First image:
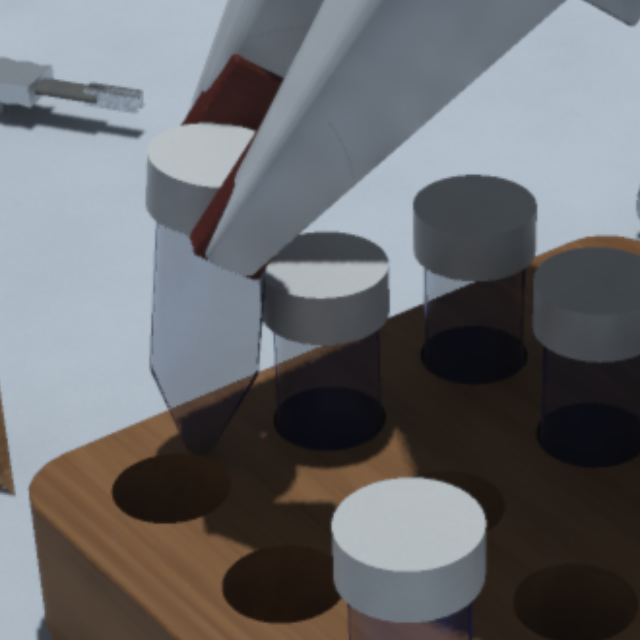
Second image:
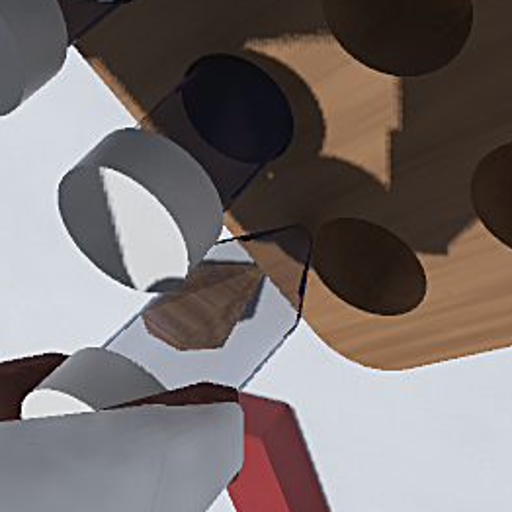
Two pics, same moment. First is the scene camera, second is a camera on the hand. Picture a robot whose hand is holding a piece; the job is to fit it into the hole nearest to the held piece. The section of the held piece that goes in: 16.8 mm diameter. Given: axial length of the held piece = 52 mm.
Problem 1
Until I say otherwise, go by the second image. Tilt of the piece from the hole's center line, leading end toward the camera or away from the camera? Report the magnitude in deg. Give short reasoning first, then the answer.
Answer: Leading end at (300, 236)
30 mm back along its center line: (188, 351)
If it were straight, that would be at (195, 371)
The difference has a component of 10.6 px toward the camera
At about 3.98 px/mm, that's 10.6 / 3.98 = 2.7 mm
Its tail end leans asin(2.7 / 30) = 5° that way, so its leading end points away from the camera
Answer: Away, 5 degrees
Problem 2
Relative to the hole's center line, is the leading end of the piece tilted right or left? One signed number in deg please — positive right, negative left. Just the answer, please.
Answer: 4
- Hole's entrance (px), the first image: (171, 487)
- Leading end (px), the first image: (199, 447)
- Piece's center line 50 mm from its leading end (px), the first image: (216, 165)
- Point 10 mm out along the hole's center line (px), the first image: (166, 435)
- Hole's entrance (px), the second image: (365, 268)
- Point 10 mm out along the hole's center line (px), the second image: (335, 311)
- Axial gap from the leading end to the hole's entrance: 0.7 mm
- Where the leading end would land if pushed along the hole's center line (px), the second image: (302, 233)
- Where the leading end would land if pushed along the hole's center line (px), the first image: (199, 450)
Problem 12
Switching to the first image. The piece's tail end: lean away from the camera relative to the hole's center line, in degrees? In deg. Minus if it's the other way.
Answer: 0
